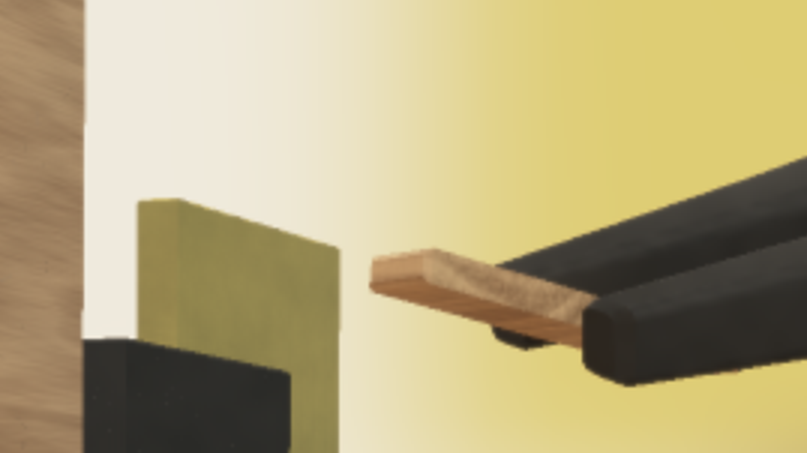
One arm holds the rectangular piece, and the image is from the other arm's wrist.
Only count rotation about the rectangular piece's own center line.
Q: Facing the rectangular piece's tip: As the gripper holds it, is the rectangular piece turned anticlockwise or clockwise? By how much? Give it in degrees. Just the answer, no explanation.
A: Anticlockwise, 17.1°
